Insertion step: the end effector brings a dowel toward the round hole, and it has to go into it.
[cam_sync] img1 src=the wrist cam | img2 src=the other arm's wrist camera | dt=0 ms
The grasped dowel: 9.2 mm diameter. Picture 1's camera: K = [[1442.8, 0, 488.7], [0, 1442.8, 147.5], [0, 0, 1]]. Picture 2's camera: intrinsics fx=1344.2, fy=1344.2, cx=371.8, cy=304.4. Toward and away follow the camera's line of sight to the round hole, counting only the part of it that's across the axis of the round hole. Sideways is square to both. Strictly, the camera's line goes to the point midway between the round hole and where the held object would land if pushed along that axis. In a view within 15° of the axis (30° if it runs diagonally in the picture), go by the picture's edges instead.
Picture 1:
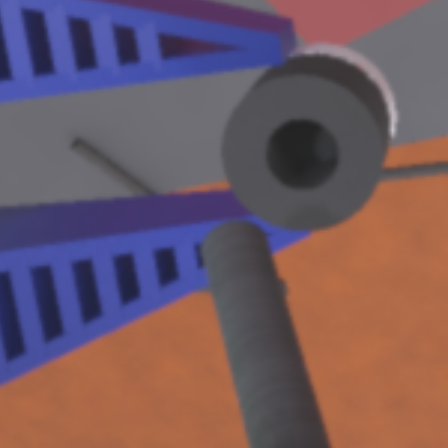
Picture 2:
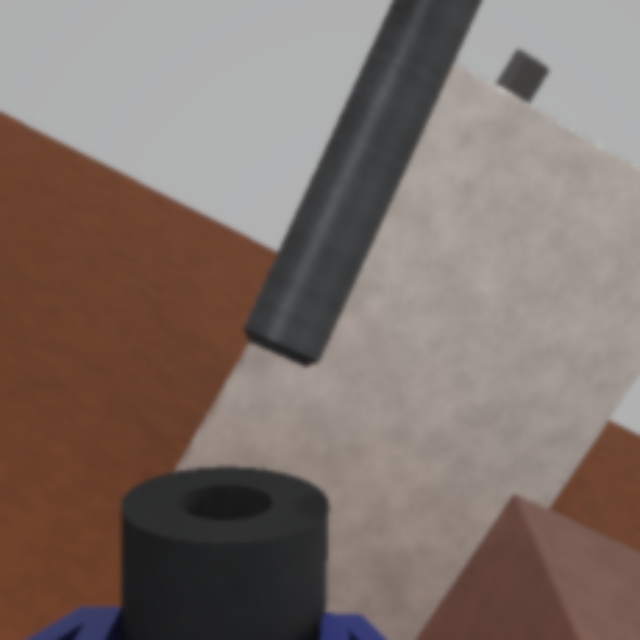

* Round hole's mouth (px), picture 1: (302, 154)
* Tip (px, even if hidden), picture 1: (233, 241)
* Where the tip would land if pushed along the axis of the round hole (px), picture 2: (273, 529)
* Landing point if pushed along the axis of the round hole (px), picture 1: (257, 199)
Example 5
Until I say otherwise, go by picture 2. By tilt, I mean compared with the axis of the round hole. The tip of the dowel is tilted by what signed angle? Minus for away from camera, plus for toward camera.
+15°
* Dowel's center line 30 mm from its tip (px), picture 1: (274, 389)
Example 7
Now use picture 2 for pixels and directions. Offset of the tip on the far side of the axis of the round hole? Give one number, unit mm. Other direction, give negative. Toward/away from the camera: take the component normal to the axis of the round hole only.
-8.4
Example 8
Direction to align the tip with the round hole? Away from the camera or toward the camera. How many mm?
Away, 8.4 mm
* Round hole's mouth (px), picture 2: (225, 502)
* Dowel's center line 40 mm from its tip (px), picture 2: (425, 27)
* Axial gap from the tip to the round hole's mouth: 20.5 mm
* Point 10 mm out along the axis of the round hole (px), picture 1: (293, 172)
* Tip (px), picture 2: (277, 354)
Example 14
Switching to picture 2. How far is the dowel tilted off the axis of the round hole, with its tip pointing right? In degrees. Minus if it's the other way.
-24
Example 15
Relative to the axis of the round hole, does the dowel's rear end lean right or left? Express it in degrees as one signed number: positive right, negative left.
24
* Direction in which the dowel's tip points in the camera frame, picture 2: [-0.41, 0.91, -0.06]
